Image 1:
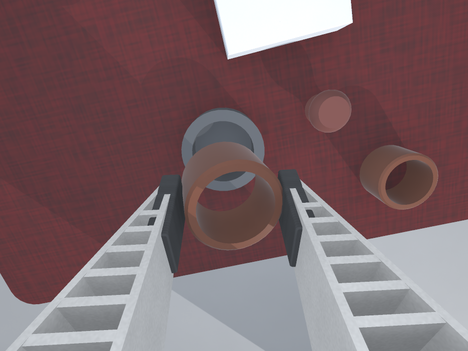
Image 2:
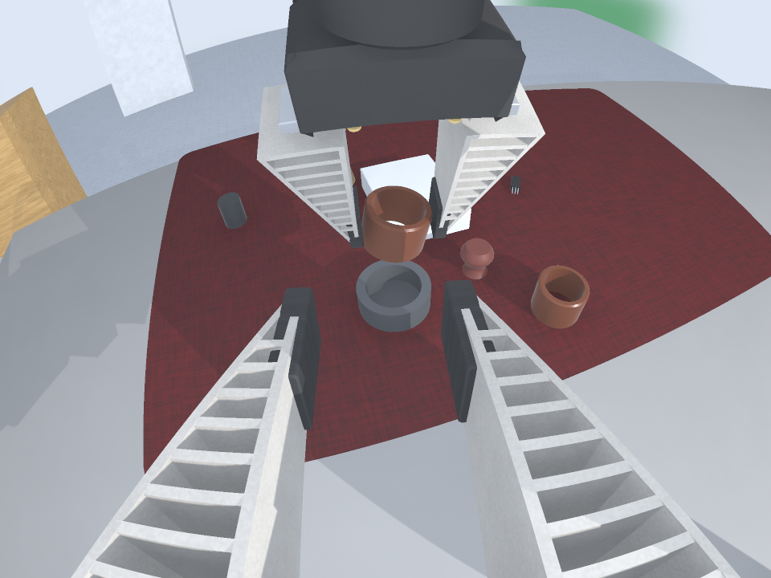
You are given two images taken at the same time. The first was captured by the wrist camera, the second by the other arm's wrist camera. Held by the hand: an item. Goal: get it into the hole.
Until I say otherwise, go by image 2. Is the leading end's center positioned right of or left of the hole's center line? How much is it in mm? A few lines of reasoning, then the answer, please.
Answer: Leading end at (392, 238), hole at (393, 285)
Gap along the axis ≈ 44.9 mm
Pushed straight in, it lands at (394, 288)
Its miss has a component of 1.2 px right
Scale that way ≈ 1.52 px/mm
Offset = 1.2 / 1.52 = 0.8 mm
Answer: right, 0.8 mm

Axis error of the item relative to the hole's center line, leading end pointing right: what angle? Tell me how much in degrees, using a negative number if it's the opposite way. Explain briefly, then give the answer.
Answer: Leading end at (392, 238)
20 mm back along its center line: (397, 212)
If it were straight, that would be at (390, 211)
The difference has a component of 7.2 px right
At about 1.86 px/mm, that's 7.2 / 1.86 = 3.9 mm
Its tail end leans asin(3.9 / 20) = 11° that way, so its leading end points left
Answer: -11

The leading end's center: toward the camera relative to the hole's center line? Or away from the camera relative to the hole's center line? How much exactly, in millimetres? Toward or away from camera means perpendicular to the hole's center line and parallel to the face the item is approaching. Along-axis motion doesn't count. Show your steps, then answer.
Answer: Image 2: leading end at (392, 238), hole at (393, 285)
Image 1: leading end at (223, 182), hole at (223, 152)
Let g be the gap along the axis, d the offset away from image 2's camera, and s the offset to the right in image 2
s ≈ 0.8 mm
In image 2 it looks 26.9 mm out along the axis: 0.65 g + 0.76 d = 26.9
In image 1 it looks 13.1 mm out along the axis: 0.23 g - 0.97 d = 13.1
Solving: g = 44.8 mm, d = -2.9 mm
Answer: toward, 2.9 mm

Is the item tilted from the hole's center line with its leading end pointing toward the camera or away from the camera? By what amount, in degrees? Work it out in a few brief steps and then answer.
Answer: Leading end at (392, 238)
20 mm back along its center line: (397, 212)
If it were straight, that would be at (390, 211)
The difference has a component of 1.3 px toward the camera
At about 1.17 px/mm, that's 1.3 / 1.17 = 1.1 mm
Its tail end leans asin(1.1 / 20) = 3° that way, so its leading end points away from the camera
Answer: away, 3°

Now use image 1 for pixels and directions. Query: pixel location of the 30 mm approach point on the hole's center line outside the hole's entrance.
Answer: (222, 166)

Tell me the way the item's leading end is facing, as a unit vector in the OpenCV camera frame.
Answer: [-0.22, -0.37, 0.90]

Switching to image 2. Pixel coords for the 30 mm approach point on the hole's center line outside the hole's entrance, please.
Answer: (391, 253)

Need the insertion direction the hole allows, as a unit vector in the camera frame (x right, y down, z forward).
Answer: [0.05, 0.64, 0.77]

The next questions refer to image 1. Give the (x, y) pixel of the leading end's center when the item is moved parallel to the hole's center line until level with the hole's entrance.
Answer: (224, 157)
